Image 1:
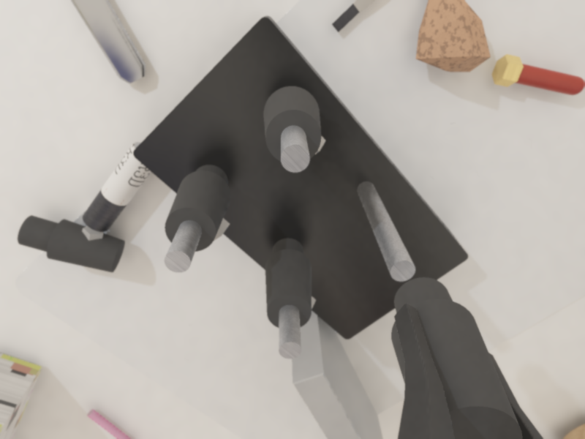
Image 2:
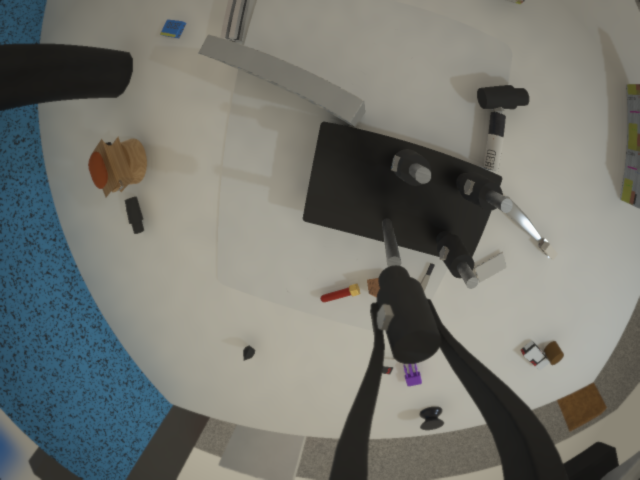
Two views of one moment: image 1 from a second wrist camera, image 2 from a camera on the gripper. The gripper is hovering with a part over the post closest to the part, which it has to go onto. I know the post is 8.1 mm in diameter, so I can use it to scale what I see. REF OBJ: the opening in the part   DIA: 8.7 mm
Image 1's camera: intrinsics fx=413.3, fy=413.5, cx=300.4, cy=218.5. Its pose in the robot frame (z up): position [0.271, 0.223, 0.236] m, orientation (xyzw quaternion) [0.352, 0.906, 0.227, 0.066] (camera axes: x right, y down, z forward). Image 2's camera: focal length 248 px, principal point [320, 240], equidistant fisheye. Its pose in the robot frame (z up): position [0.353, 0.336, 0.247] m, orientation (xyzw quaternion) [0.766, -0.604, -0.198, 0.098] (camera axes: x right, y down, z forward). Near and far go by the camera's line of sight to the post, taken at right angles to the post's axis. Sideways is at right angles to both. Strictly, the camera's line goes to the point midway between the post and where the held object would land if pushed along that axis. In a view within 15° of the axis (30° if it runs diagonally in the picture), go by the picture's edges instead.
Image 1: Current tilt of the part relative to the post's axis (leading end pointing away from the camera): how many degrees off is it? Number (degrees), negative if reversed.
6
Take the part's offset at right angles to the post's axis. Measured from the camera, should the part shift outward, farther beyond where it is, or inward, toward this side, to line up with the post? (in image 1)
Inward
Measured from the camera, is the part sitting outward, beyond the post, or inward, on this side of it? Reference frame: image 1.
Outward
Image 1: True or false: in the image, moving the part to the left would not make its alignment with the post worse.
True
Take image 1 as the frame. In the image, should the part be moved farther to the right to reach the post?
No
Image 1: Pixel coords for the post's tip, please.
[402, 271]
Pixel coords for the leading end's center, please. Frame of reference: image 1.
[421, 300]
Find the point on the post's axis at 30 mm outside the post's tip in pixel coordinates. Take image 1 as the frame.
[432, 336]
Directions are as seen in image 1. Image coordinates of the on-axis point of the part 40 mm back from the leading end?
[462, 413]
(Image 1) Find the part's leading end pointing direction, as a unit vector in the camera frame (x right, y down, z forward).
[0.06, -0.39, 0.92]
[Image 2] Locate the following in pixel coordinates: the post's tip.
[394, 263]
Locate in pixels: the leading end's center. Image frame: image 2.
[393, 278]
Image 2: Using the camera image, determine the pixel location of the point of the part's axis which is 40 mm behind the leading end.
[413, 335]
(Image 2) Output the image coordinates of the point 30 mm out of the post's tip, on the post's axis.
[399, 294]
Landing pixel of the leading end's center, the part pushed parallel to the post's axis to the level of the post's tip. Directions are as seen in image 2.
[391, 264]
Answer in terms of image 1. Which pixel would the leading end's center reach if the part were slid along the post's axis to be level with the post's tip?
[407, 271]
